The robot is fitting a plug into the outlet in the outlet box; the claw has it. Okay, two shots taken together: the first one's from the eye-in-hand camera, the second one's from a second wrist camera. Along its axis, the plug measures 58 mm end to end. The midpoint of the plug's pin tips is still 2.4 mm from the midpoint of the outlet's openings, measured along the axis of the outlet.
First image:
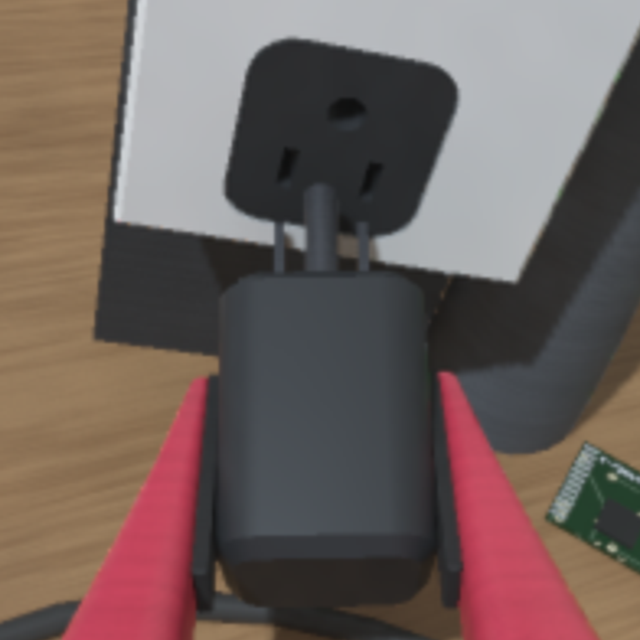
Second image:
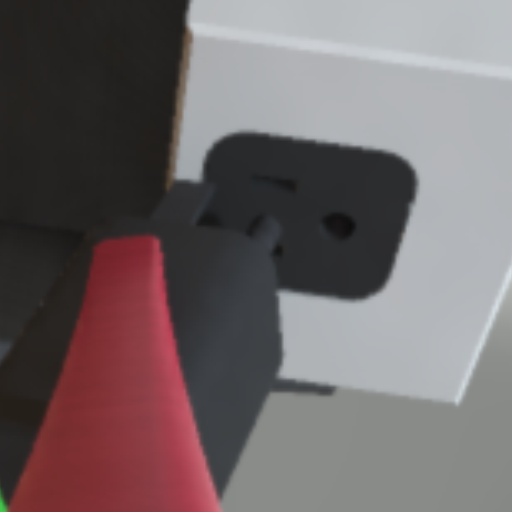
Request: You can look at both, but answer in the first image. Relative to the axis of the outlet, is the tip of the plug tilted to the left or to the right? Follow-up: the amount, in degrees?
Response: right, 1°
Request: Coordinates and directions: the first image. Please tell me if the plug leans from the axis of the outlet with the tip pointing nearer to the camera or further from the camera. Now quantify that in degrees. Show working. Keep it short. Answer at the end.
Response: If it were straight, the plug would be seen about 41° from end-on
It's seen about 56° from end-on
Its rear end leans 56 - 41 = 15° further from the camera, so its tip points nearer to the camera
So: nearer, 15°
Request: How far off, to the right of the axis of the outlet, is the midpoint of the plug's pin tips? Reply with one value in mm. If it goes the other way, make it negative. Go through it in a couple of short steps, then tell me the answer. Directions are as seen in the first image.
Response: Tip at x=320, y=213, outlet at x=337, y=147
Gap along the axis ≈ 2.4 mm
Pushed straight in, it lands at x=320, y=203
Its miss has a component of 19.3 px to the left
Scale that way ≈ 6.73 px/mm
Offset = 19.3 / 6.73 = 2.9 mm
So: -2.9
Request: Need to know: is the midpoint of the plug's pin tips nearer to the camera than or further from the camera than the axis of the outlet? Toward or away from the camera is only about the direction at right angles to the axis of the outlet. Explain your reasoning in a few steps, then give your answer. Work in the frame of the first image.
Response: The first image: tip at x=320, y=213, outlet at x=337, y=147
The second image: tip at x=231, y=220, outlet at x=299, y=221
Let g be the gap along the axis, d the offset away from the first image's camera, and s the offset to the right in the first image
s ≈ -2.9 mm
In the first image it looks 9.6 mm out along the axis: 0.61 g + 0.79 d + 0.01 s = 9.6
In the second image it looks -10.5 mm across the axis (right is positive): -0.99 d + 0.12 s = -10.5
Solving: g = 2.5 mm, d = 10.3 mm
So: further
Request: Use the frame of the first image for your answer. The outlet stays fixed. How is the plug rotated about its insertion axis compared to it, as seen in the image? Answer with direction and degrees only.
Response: counterclockwise 14 degrees
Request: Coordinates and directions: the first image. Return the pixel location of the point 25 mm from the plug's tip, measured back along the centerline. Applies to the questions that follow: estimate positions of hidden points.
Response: x=323, y=362
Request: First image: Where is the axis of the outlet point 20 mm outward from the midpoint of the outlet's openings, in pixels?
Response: x=342, y=241
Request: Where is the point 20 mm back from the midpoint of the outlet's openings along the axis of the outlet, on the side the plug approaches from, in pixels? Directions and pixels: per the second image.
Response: x=296, y=307
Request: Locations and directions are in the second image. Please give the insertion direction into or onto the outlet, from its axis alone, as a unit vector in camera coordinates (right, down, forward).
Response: [0.11, -0.71, 0.69]
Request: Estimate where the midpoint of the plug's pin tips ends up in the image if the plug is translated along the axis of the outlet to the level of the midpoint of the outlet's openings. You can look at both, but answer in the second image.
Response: x=232, y=211
